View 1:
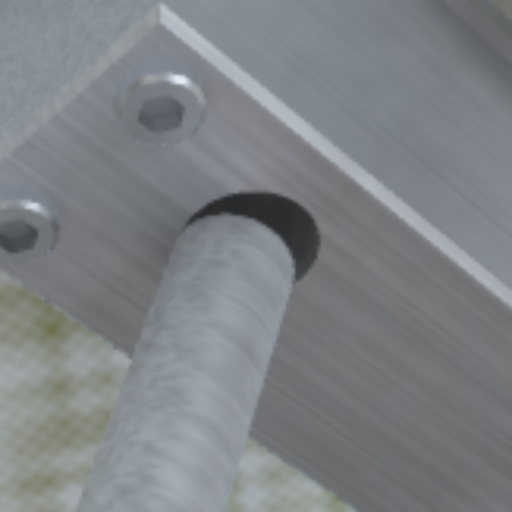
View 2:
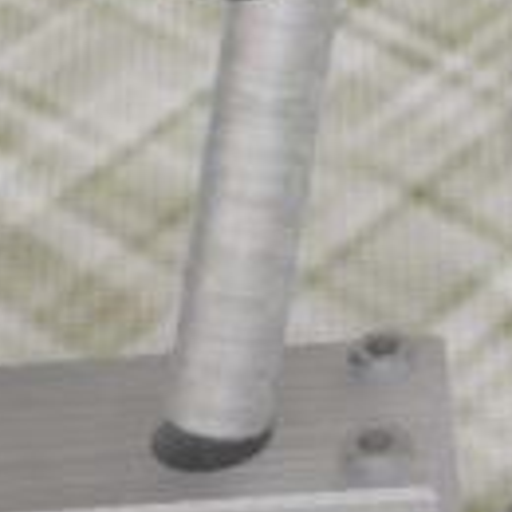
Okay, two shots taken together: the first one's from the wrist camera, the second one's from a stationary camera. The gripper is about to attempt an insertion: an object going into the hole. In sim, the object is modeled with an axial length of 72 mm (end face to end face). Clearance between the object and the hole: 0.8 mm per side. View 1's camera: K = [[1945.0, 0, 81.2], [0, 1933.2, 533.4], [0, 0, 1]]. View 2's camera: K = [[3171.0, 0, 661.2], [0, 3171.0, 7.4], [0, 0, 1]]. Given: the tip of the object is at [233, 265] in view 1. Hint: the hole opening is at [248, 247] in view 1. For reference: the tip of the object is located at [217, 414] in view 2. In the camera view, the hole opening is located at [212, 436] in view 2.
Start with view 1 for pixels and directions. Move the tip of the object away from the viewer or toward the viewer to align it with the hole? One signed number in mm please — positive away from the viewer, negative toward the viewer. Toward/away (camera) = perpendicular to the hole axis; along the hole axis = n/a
0
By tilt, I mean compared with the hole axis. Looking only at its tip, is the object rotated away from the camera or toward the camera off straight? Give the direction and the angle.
Away from the camera, 6°
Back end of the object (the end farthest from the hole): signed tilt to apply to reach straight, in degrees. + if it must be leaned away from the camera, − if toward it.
6°
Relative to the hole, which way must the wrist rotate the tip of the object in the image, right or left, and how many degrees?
Left, 15 degrees
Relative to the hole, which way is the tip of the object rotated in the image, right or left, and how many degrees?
Right, 15 degrees
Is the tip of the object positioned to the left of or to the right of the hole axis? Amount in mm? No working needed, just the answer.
Left, 1 mm
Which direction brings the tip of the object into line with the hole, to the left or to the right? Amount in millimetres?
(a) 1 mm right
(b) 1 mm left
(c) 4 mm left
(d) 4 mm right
a
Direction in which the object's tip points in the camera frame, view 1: [0.25, -0.69, 0.68]
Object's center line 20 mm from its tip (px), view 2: [248, 219]
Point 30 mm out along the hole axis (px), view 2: [171, 158]
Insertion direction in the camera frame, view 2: [0.06, 0.89, 0.45]
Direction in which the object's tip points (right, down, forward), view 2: [-0.19, 0.94, 0.30]
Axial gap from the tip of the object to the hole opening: 2 mm
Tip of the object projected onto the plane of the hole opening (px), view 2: [219, 428]
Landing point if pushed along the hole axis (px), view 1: [231, 252]
